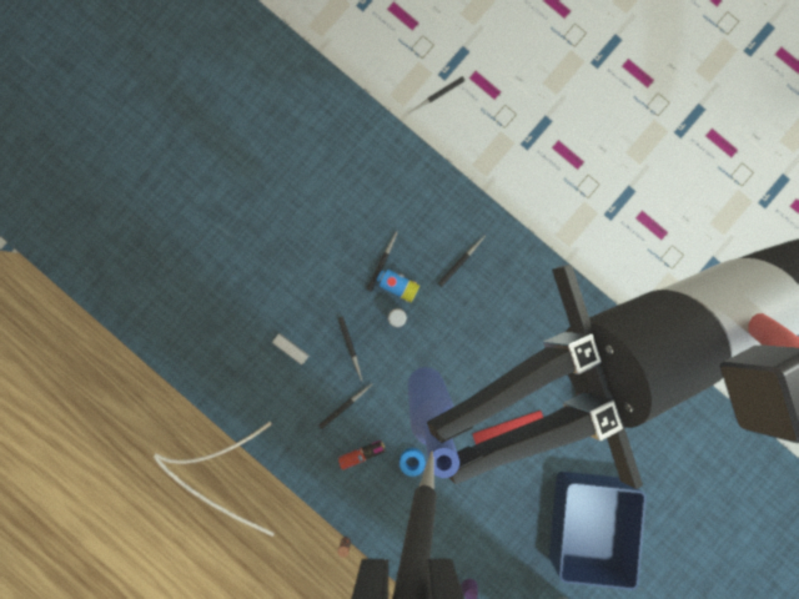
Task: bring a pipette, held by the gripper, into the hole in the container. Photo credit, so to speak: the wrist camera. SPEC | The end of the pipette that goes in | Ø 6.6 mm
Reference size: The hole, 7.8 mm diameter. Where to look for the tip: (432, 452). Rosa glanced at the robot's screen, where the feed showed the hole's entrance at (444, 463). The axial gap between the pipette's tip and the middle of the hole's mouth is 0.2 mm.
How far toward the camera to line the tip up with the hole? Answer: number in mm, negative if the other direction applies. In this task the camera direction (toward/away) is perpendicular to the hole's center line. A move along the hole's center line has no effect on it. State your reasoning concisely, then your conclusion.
Tip at (432, 452), hole at (444, 463)
Gap along the axis ≈ 0.2 mm
Pushed straight in, it lands at (432, 452)
Its miss has a component of 12.8 px toward the camera
Scale that way ≈ 2.05 px/mm
Offset = 12.8 / 2.05 = 6.2 mm
=> -6.2
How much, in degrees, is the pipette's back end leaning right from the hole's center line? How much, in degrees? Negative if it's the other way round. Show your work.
Tip at (432, 452)
50 mm back along its center line: (422, 513)
If it were straight, that would be at (443, 514)
The difference has a component of 20.4 px left
At about 2.8 px/mm, that's 20.4 / 2.8 = 7.3 mm
Its back end leans asin(7.3 / 50) = 8° that way, so its tip points right
=> -8
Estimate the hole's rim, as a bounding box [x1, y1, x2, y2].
[436, 455, 452, 470]
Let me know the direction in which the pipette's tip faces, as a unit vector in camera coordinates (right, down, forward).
[0.14, -0.04, 0.99]
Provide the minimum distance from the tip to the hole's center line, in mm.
7.8 mm
